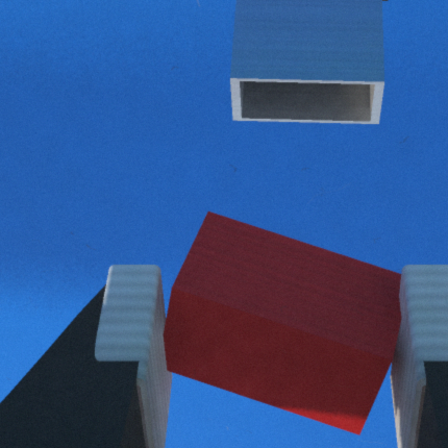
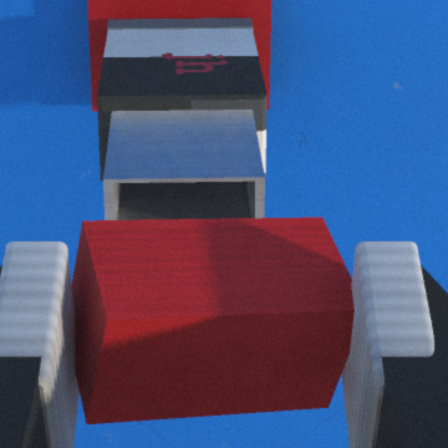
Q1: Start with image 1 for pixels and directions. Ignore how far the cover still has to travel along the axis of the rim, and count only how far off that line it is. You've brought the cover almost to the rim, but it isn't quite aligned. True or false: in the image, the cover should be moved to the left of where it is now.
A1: False

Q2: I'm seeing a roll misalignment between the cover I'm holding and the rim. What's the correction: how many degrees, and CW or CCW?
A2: 9.2° CCW

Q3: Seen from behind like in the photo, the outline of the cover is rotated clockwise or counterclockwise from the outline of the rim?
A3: clockwise

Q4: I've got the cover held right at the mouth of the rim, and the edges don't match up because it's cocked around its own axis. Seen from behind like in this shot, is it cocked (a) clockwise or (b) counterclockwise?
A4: a

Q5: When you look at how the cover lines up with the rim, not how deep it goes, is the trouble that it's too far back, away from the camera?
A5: Yes

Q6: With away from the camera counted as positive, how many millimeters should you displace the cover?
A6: -4.8 mm

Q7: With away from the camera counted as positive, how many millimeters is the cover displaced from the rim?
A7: 4.8 mm

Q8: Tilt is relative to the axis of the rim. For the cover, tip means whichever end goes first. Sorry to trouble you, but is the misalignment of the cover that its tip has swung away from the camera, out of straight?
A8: Yes

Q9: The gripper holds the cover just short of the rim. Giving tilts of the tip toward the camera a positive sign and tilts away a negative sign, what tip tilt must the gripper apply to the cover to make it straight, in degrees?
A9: +17.5°

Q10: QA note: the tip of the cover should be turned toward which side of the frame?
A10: Left

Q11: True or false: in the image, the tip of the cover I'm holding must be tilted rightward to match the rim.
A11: False

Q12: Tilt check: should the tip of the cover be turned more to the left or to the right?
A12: left

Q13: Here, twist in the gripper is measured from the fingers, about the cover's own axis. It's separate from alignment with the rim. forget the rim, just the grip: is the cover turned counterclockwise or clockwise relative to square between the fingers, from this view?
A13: clockwise

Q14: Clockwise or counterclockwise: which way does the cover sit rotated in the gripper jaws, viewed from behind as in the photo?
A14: Clockwise
